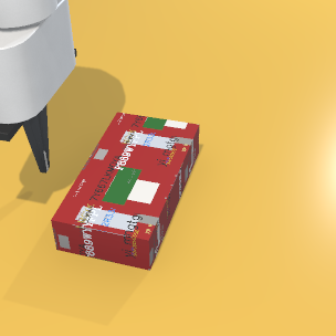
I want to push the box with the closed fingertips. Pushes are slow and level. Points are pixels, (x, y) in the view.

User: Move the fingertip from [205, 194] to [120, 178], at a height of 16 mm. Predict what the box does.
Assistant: It slides along with almost no turn.

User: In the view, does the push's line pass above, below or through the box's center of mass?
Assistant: Through it

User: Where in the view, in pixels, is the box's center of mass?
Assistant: [132, 183]

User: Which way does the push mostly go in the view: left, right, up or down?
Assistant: left
